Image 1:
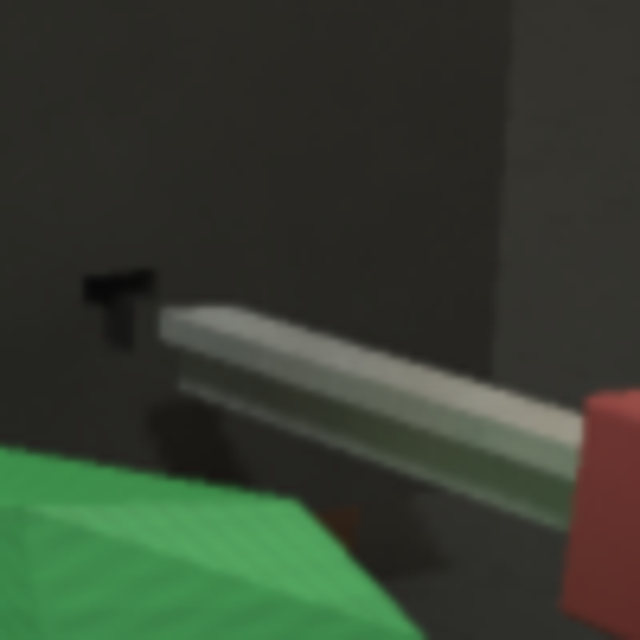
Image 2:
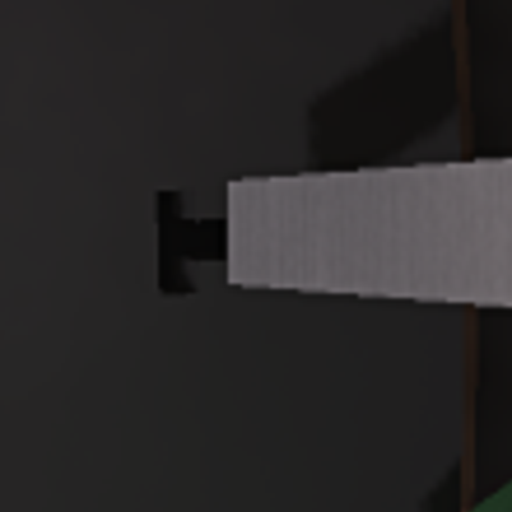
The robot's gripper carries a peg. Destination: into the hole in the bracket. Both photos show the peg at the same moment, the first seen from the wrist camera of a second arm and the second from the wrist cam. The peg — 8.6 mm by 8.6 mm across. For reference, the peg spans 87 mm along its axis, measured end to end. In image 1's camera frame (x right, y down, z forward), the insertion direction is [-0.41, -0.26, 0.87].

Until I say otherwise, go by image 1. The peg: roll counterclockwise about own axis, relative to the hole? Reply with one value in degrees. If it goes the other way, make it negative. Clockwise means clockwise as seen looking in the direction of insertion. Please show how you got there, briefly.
Across its tip, its midline runs from [188, 387] to [194, 308]
Matched to the hole, that would run from [190, 386] to [192, 309]
So it's rolled about 4° clockwise
So: -4
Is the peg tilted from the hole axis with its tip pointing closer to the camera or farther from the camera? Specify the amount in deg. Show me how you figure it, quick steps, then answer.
Tip at [191, 348]
50 mm back along its center line: [529, 463]
If it were straight, that would be at [498, 470]
The difference has a component of 26.9 px farther from the camera
At about 8.39 px/mm, that's 26.9 / 8.39 = 3.2 mm
Its rear end leans asin(3.2 / 50) = 4° that way, so its tip points closer to the camera
So: Closer, 4°
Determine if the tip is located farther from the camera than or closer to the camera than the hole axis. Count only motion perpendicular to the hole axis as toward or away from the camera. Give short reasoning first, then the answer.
Image 1: tip at [191, 348], hole at [120, 313]
Image 2: tip at [272, 232], hole at [205, 240]
Let g be the gap along the axis, d the offset away from image 1's camera, and s the offset downward in image 1
s ≈ 0.6 mm
In image 1 it looks 8.4 mm out along the axis: 0.56 g + 0.83 d = 8.4
In image 2 it looks -1.8 mm across the axis (down is positive): -0.98 d + 0.19 s = -1.8
Solving: g = 12.1 mm, d = 2.0 mm
So: Farther
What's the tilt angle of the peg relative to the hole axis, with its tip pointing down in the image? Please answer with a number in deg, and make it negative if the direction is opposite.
+2
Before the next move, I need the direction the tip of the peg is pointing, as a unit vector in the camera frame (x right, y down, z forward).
[-0.47, -0.25, 0.85]
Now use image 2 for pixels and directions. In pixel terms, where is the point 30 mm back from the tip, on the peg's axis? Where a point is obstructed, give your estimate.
[445, 232]
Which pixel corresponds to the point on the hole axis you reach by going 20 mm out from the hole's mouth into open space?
[296, 259]
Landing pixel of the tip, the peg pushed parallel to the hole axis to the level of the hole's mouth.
[218, 223]
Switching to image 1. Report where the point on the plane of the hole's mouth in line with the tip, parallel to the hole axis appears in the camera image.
[131, 324]
